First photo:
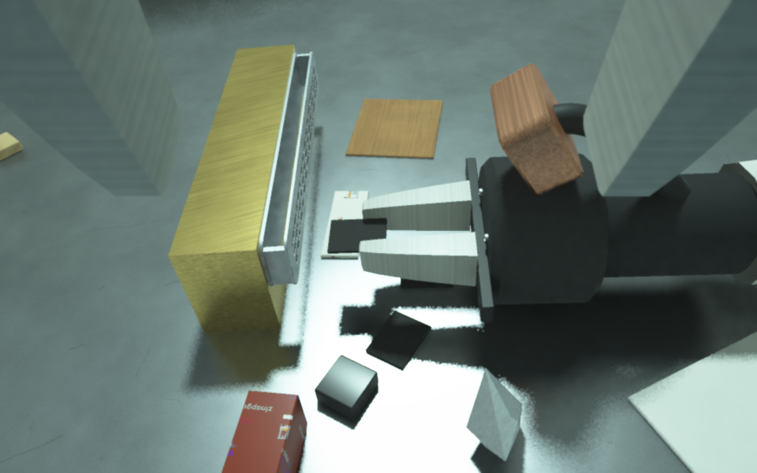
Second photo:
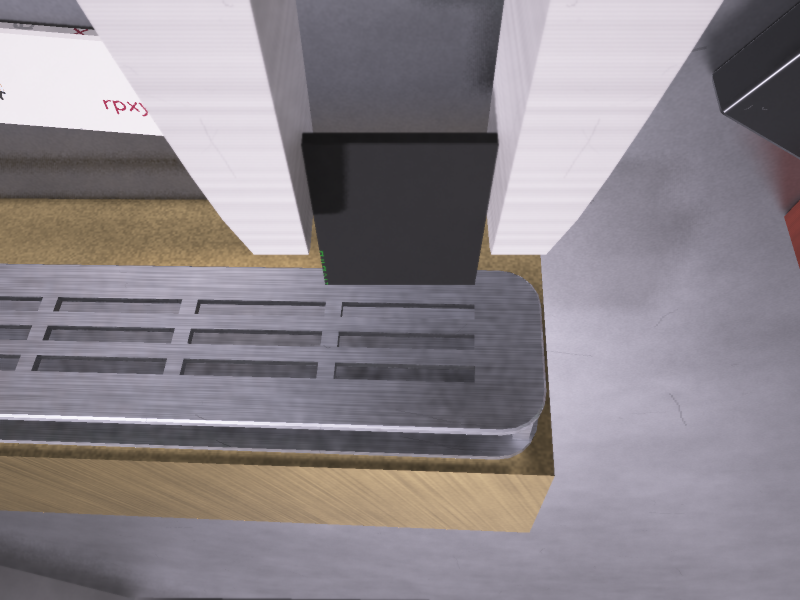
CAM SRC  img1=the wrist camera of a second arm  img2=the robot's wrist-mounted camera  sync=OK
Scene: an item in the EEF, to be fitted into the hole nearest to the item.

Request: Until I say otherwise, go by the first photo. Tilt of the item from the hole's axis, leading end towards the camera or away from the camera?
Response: Away

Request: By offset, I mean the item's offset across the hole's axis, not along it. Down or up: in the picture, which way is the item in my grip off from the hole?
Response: down

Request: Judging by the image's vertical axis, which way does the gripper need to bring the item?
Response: Up

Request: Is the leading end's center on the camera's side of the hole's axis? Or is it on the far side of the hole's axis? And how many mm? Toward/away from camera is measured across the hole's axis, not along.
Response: 0.8 mm to the far side

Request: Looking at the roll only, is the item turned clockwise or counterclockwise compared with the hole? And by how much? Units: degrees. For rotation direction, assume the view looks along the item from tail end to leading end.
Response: 3° counterclockwise

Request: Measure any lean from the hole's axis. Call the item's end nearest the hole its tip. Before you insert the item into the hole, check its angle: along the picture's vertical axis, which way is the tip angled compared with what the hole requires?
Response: Up

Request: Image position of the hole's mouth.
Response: [296, 237]

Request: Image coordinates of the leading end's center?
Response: [329, 236]

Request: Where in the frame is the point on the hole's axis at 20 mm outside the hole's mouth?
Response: [331, 234]

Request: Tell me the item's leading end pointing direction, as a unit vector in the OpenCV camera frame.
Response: [-1.00, 0.03, 0.08]

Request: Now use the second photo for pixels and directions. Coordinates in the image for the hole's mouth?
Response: [405, 340]

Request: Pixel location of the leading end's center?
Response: [400, 280]

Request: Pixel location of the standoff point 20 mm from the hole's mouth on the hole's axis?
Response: [399, 281]

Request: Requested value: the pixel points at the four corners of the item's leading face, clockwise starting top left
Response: [326, 275], [473, 275], [474, 285], [325, 285]

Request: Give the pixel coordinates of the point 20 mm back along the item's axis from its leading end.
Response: [400, 200]

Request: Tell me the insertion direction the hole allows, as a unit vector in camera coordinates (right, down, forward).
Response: [0.06, 0.52, 0.85]

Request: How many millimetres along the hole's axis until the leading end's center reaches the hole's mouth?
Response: 18.5 mm

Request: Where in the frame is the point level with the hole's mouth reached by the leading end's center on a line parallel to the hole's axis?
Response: [405, 335]

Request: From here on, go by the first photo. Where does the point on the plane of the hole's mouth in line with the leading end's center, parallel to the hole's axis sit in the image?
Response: [296, 238]

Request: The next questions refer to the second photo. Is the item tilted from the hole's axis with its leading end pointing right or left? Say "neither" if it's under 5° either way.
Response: neither

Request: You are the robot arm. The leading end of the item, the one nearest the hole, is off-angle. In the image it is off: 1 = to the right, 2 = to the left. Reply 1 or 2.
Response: 2
